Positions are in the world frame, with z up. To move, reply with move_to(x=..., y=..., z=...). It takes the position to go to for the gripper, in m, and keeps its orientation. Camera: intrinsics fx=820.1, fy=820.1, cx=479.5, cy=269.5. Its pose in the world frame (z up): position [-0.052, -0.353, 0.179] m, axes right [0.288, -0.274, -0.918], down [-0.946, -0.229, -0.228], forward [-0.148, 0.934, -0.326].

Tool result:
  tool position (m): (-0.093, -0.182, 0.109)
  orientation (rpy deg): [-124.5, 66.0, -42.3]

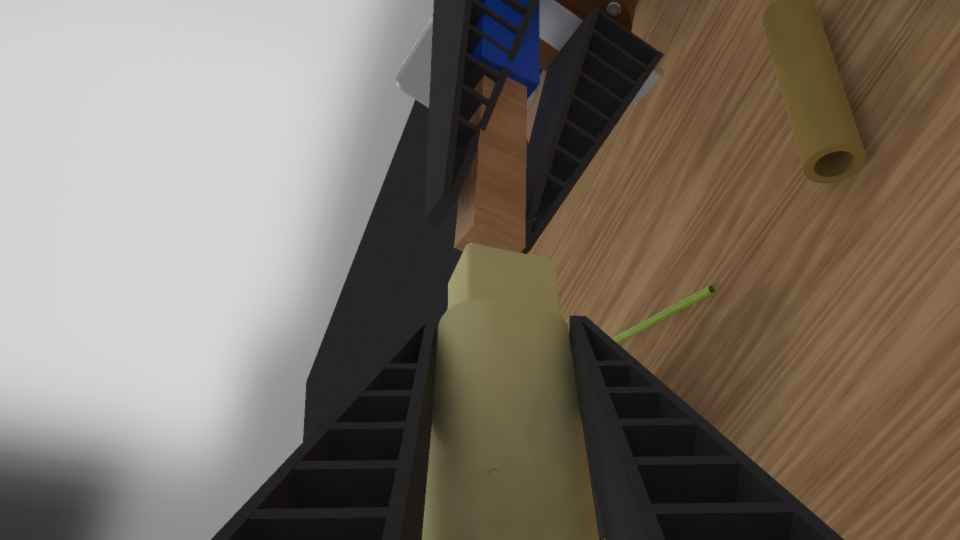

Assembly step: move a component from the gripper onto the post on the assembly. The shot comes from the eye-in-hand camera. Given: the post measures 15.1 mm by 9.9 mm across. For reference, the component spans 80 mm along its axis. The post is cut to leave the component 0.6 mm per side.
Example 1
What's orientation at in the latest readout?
[-124.5, 66.0, -42.3]
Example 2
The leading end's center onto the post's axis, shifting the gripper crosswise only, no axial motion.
move_to(x=-0.097, y=-0.178, z=0.110)
